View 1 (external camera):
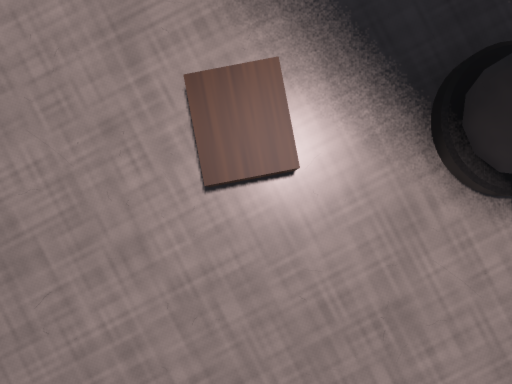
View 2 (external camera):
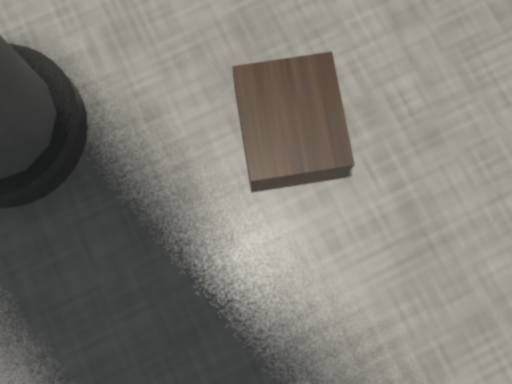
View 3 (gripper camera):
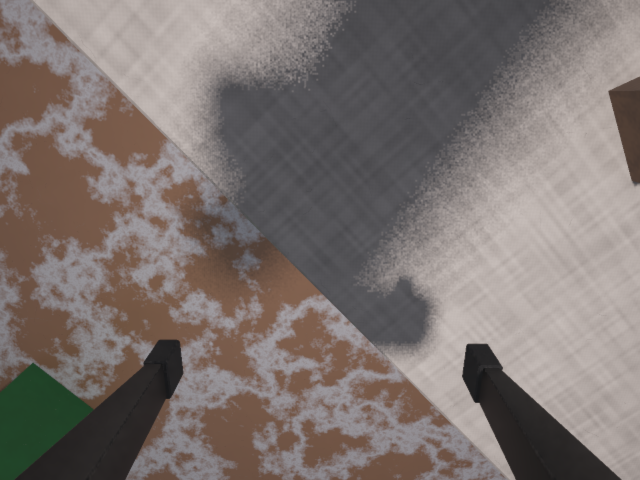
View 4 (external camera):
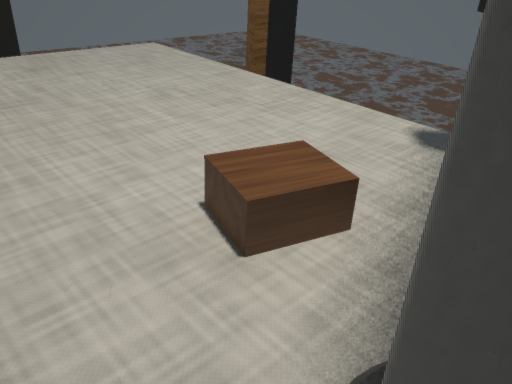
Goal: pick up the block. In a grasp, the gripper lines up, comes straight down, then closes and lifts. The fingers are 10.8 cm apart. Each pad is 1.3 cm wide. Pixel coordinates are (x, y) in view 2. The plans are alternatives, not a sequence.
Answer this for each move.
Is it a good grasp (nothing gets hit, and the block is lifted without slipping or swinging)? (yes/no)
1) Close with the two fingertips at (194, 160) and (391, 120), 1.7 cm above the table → yes
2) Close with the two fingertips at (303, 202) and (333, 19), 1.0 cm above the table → yes
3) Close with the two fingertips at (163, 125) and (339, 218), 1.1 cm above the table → no
